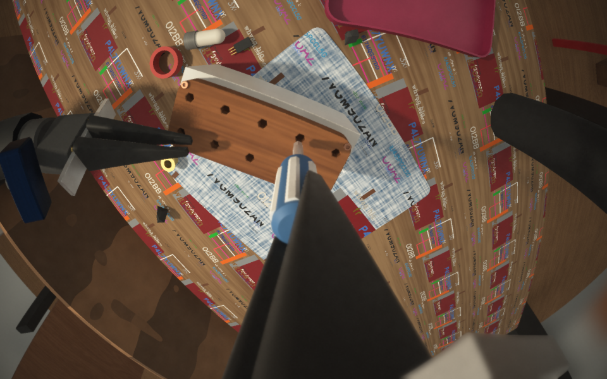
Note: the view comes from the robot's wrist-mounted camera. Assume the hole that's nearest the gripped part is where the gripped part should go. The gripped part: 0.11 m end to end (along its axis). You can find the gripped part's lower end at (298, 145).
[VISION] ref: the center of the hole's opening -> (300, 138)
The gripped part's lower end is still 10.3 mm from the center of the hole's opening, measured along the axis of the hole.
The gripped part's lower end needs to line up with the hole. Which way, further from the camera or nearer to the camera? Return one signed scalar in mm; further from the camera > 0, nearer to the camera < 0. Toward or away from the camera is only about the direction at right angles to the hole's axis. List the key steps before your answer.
Tip at (298, 145), hole at (300, 138)
Gap along the axis ≈ 10.3 mm
Pushed straight in, it lands at (298, 141)
Its miss has a component of 2.8 px further from the camera
Scale that way ≈ 1.16 px/mm
Offset = 2.8 / 1.16 = 2.4 mm
So: -2.4

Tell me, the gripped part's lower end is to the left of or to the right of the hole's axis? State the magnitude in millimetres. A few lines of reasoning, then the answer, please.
Tip at (298, 145), hole at (300, 138)
Gap along the axis ≈ 10.3 mm
Pushed straight in, it lands at (298, 141)
Its miss has a component of 2.2 px to the left
Scale that way ≈ 1.22 px/mm
Offset = 2.2 / 1.22 = 1.8 mm
So: 1.8 mm left
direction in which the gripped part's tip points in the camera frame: [-0.02, -0.47, 0.88]
